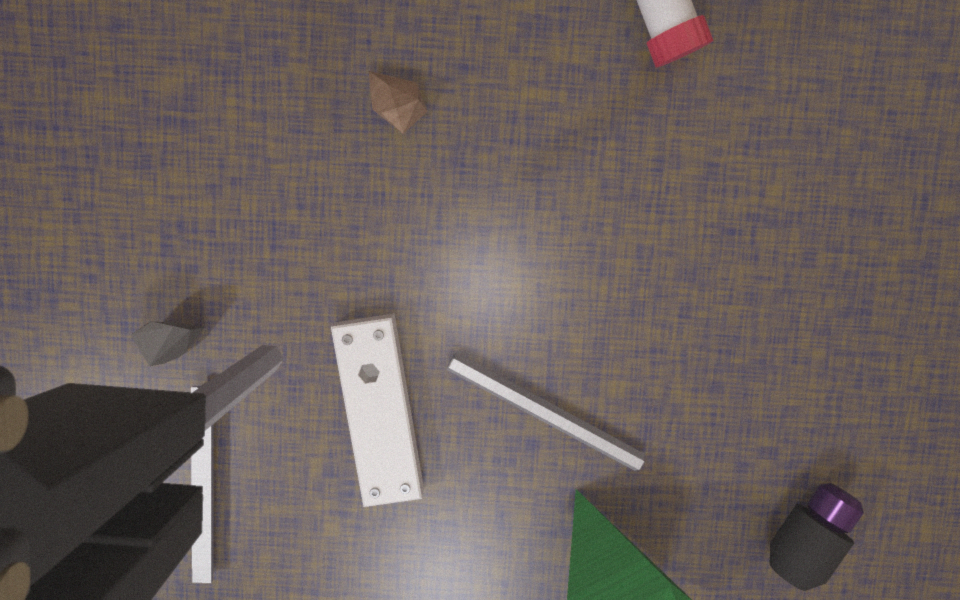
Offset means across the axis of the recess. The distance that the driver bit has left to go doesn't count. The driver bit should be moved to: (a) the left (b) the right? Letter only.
b
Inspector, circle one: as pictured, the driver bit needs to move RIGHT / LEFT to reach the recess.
Right
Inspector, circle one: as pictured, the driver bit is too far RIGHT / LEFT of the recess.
Left
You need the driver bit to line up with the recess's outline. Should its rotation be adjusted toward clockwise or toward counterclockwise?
It should be adjusted toward counterclockwise.
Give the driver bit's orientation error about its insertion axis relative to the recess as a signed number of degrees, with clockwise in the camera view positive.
13.1°
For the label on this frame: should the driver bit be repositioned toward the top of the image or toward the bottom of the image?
Bottom
